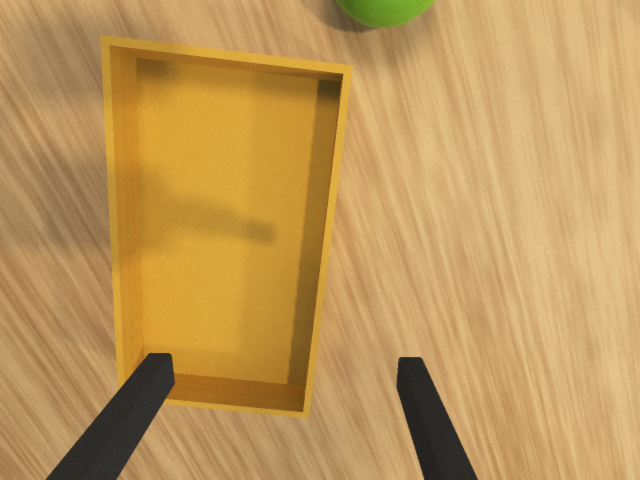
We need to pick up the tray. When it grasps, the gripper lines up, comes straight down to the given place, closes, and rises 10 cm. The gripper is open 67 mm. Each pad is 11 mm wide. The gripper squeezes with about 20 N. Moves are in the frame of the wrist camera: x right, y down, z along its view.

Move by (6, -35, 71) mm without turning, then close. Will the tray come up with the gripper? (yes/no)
no
